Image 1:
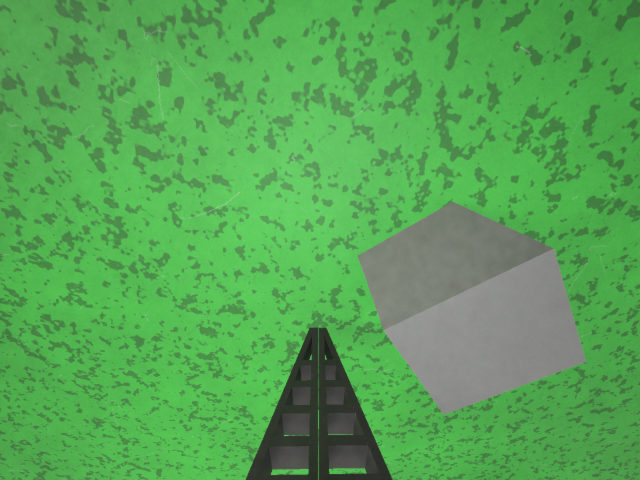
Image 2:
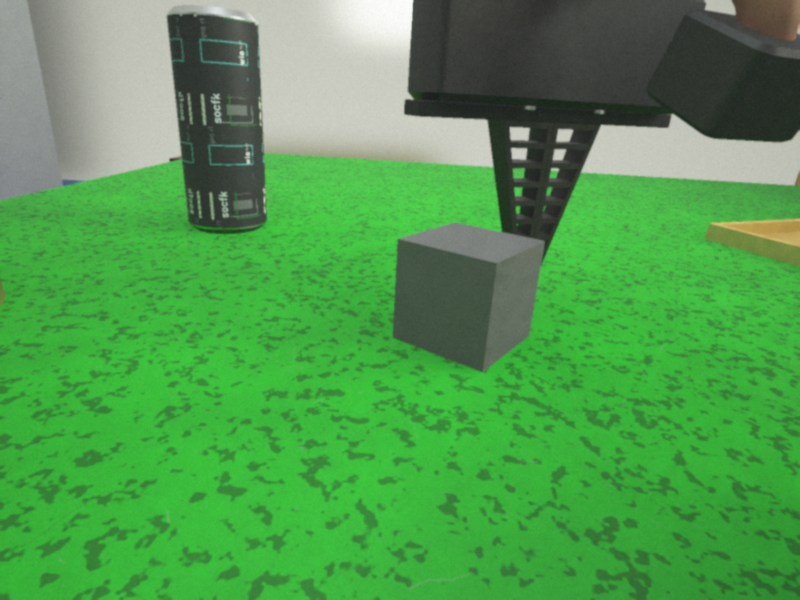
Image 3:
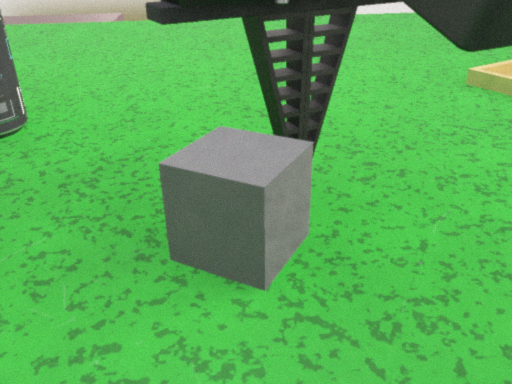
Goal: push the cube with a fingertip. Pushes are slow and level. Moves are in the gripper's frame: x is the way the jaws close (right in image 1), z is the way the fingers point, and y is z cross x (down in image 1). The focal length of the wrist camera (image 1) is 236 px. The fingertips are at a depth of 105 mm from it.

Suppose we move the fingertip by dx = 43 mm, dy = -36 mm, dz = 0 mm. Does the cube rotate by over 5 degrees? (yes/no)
yes

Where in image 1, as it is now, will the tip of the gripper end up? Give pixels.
[429, 262]

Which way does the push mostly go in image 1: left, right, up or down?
right

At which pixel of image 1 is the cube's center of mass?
[448, 298]
